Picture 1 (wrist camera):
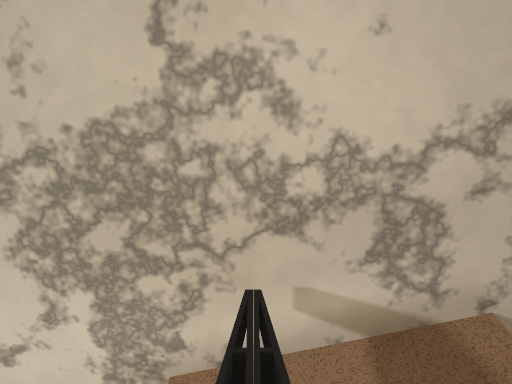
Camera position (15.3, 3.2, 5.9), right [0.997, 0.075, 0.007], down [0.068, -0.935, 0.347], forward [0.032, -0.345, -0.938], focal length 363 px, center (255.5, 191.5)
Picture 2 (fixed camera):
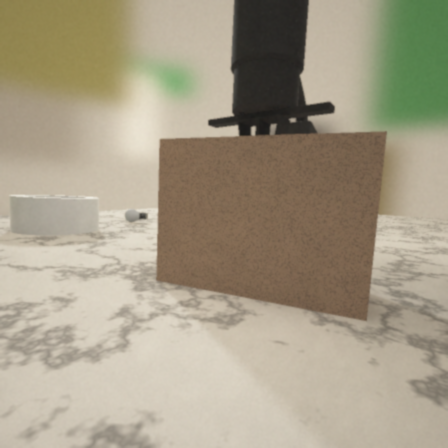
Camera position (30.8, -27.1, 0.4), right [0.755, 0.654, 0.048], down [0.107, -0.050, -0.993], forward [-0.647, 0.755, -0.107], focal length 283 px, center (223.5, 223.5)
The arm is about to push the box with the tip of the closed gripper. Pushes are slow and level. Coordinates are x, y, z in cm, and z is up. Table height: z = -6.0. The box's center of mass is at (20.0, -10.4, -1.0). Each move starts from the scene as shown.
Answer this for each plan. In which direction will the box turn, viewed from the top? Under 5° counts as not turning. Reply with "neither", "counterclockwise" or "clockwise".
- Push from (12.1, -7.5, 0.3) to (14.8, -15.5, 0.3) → counterclockwise
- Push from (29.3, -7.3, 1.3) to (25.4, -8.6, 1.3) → neither
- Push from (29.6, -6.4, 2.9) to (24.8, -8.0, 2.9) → neither
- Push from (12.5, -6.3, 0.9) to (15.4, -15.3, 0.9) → counterclockwise
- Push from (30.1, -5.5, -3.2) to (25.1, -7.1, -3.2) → neither
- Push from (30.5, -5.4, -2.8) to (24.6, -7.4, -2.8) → neither
